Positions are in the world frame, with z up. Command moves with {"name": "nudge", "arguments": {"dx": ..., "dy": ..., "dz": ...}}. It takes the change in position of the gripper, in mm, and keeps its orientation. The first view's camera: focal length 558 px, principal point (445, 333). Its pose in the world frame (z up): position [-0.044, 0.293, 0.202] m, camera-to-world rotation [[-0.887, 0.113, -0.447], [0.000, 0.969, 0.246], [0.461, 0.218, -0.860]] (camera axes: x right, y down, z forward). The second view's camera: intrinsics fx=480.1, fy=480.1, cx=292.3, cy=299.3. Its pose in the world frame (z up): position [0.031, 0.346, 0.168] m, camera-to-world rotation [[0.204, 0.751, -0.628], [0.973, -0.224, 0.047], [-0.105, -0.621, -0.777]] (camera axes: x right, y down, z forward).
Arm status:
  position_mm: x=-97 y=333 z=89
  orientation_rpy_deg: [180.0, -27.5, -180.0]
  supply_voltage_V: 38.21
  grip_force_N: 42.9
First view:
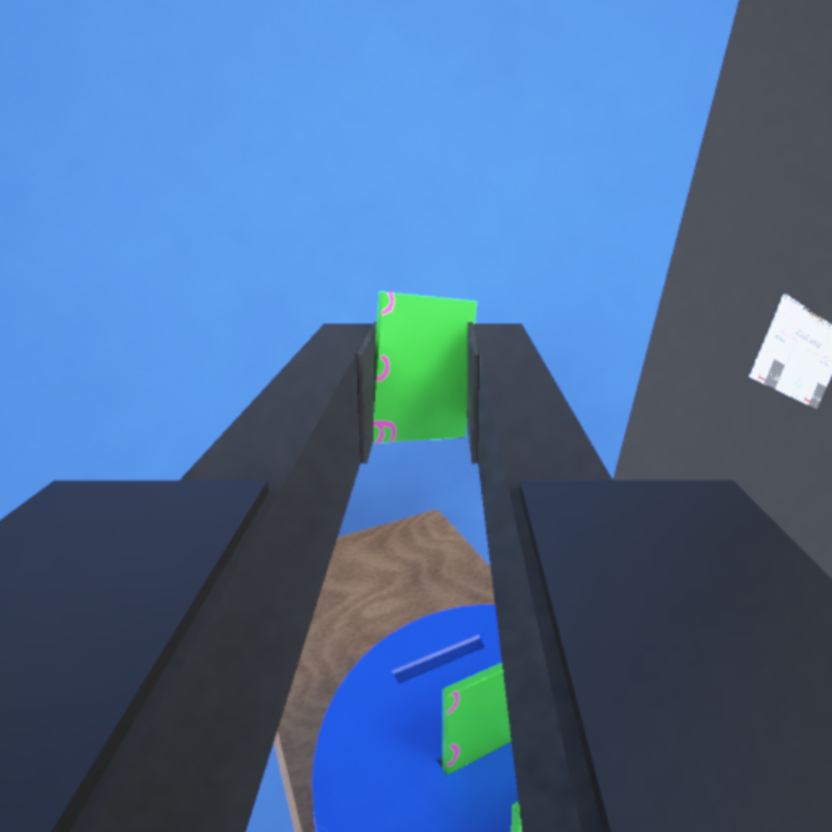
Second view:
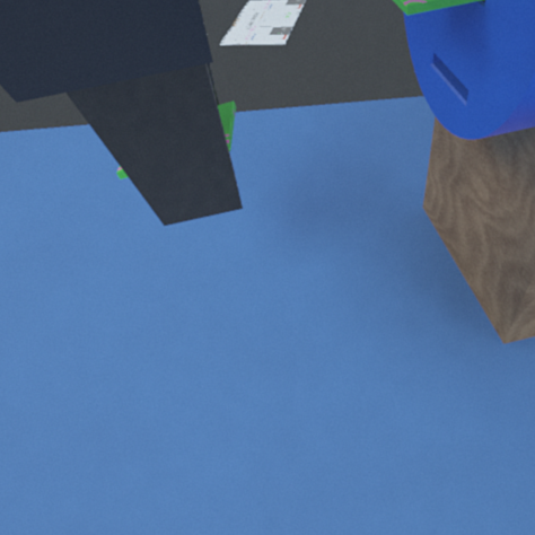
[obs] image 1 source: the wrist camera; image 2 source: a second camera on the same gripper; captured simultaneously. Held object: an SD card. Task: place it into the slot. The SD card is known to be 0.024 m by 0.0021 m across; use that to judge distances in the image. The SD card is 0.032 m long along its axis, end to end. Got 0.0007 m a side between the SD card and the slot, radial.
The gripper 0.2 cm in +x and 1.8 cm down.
{"name": "nudge", "arguments": {"dx": 2, "dy": 0, "dz": -18}}
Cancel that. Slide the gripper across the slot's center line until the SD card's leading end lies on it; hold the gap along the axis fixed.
{"name": "nudge", "arguments": {"dx": -7, "dy": 0, "dz": -3}}
